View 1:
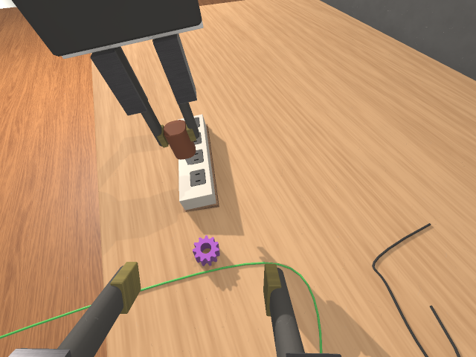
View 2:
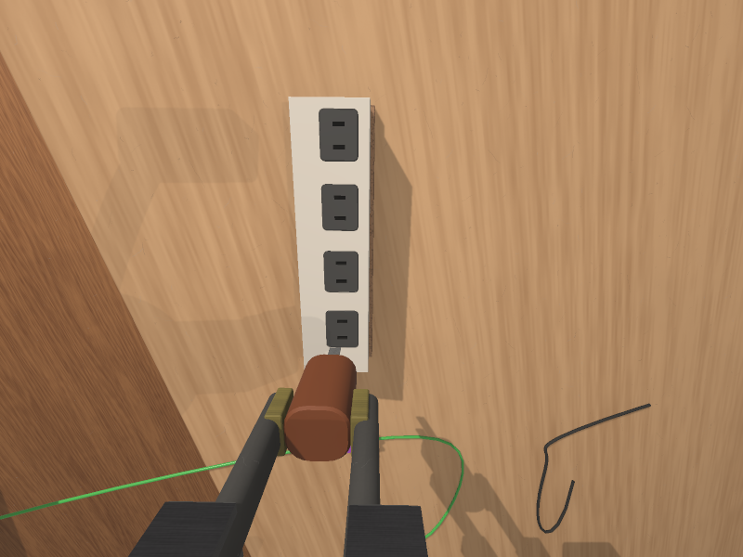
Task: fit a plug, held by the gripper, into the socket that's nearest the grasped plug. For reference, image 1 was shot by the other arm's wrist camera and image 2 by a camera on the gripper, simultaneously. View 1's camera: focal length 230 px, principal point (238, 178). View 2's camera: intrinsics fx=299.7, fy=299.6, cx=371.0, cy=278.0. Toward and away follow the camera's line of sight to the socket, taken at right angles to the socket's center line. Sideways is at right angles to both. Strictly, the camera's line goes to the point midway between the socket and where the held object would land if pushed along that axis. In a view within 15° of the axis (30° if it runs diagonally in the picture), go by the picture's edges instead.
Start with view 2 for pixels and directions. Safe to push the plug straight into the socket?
Yes. It's lined up and straight, so push it straight in.
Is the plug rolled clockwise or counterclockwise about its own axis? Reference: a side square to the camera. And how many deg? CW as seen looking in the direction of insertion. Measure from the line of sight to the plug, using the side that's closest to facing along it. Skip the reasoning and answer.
13° counterclockwise
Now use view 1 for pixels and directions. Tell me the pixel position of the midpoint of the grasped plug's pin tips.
(190, 160)
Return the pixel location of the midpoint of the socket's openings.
(197, 177)
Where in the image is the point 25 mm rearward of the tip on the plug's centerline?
(184, 147)
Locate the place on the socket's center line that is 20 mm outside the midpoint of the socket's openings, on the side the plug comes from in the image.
(193, 169)
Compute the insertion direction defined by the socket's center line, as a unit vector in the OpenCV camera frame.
[0.13, 0.58, 0.80]
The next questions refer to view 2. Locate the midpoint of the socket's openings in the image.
(342, 329)
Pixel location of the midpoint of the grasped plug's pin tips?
(335, 358)
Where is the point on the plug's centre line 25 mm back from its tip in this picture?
(329, 384)
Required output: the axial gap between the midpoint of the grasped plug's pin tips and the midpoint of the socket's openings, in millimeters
38.5
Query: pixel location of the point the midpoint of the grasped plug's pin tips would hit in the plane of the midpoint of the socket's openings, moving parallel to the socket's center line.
(342, 329)
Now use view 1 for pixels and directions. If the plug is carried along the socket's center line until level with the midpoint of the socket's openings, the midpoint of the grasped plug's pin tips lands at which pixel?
(197, 177)
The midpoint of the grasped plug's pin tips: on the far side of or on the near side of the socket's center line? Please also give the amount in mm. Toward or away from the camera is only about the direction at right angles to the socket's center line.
0.0 mm
